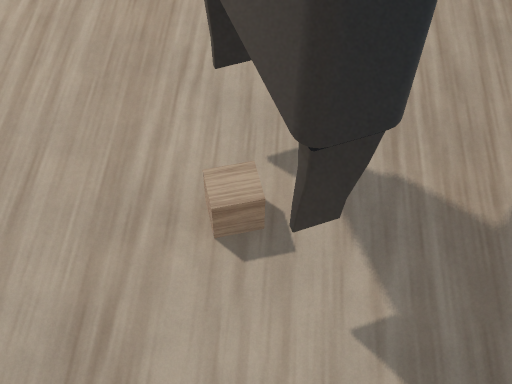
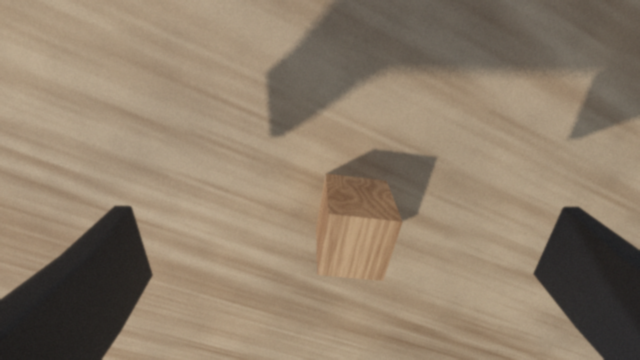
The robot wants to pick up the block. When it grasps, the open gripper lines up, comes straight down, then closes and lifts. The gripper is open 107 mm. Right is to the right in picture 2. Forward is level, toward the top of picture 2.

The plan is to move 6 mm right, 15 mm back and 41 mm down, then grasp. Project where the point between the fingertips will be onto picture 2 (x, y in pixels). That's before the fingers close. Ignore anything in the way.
(351, 204)

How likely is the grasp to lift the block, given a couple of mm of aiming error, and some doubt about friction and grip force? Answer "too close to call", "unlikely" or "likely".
likely
